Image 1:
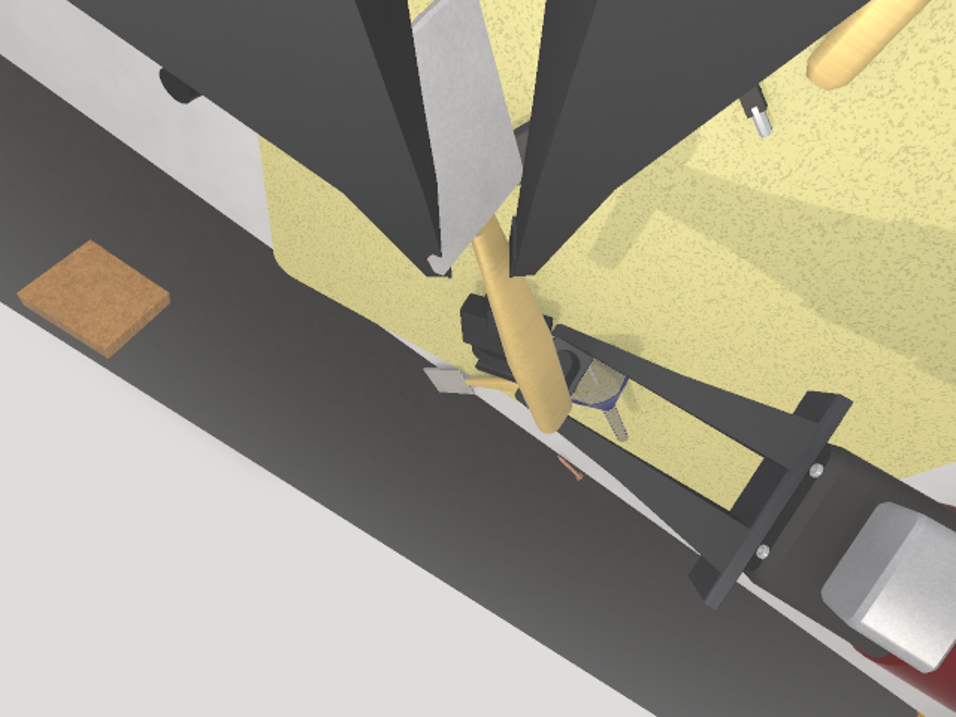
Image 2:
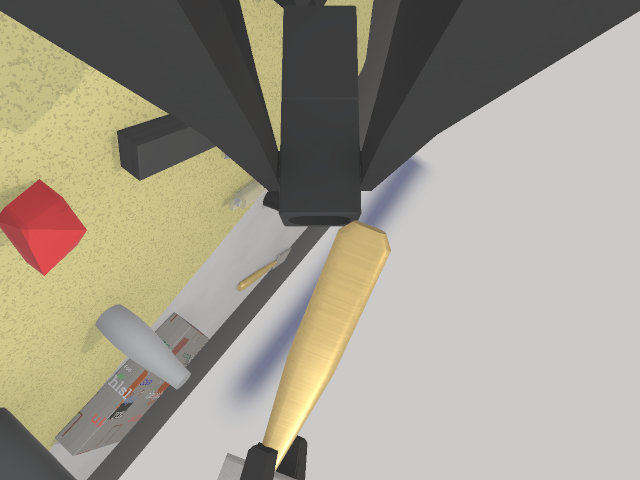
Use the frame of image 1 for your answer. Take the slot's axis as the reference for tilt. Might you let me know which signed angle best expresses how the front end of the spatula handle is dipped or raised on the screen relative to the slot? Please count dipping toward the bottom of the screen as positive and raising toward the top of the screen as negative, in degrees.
+32.1°
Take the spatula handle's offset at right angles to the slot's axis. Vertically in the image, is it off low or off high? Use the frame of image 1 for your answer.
Low
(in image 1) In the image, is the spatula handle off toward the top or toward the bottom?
Bottom
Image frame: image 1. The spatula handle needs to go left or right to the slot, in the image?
Right
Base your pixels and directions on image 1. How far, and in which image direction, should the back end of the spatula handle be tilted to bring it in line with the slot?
11.9° to the right
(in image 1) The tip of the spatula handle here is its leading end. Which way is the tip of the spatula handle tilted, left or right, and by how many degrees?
Right, 11.9 degrees
